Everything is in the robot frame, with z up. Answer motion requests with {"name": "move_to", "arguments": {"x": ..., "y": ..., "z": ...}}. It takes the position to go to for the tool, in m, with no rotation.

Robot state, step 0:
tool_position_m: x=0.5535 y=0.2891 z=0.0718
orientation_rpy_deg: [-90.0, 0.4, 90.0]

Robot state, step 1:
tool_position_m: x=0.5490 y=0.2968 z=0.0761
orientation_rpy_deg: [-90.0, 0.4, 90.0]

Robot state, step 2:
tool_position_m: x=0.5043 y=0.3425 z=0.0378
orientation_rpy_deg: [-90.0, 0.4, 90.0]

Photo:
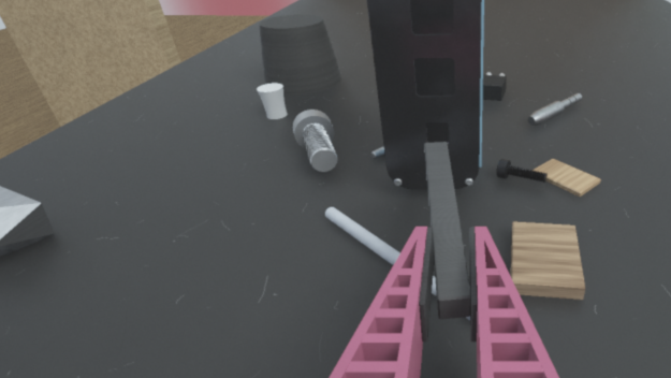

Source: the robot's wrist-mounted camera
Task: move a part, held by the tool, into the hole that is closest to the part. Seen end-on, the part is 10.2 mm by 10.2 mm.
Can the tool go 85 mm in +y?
{"name": "move_to", "arguments": {"x": 0.5043, "y": 0.4275, "z": 0.0378}}
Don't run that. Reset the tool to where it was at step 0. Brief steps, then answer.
Now at x=0.5043 y=0.3425 z=0.0378
Move by x=0.0492 y=-0.0534 z=0.0340
x: 0.5043 + 0.0492 = 0.5535
y: 0.3425 - 0.0534 = 0.2891
z: 0.0378 + 0.0340 = 0.0718
Answer: {"name": "move_to", "arguments": {"x": 0.5535, "y": 0.2891, "z": 0.0718}}
